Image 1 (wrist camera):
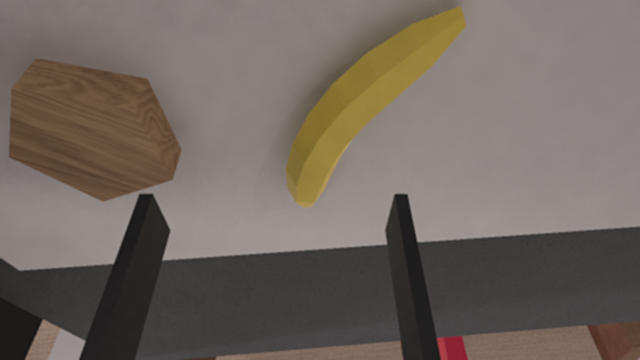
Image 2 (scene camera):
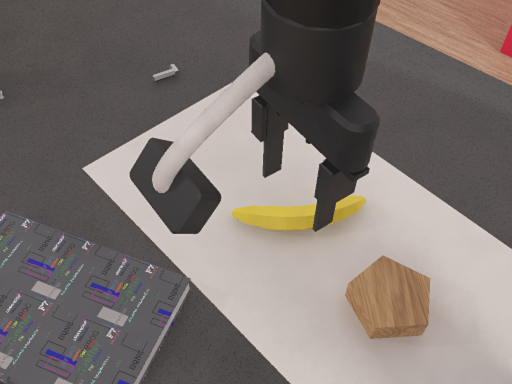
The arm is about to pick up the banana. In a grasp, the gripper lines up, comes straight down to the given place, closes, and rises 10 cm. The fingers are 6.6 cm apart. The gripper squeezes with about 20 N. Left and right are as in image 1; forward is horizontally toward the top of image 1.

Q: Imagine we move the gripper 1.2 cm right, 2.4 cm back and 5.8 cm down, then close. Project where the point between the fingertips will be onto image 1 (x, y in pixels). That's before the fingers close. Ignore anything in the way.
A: (317, 135)

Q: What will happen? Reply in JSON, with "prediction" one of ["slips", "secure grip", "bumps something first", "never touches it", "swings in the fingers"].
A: {"prediction": "never touches it"}
